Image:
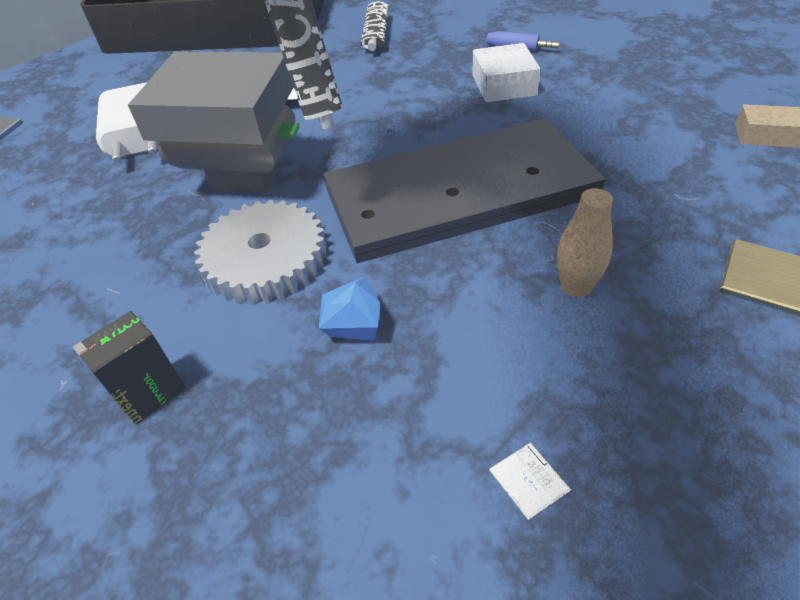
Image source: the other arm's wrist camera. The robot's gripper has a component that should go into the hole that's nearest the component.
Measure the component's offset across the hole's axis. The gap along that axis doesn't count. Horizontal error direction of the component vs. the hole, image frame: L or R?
L
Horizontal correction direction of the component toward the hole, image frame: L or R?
R
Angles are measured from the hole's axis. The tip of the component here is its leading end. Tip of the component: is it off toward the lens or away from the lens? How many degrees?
Toward the lens, 15.7°
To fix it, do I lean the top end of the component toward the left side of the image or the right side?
Right side
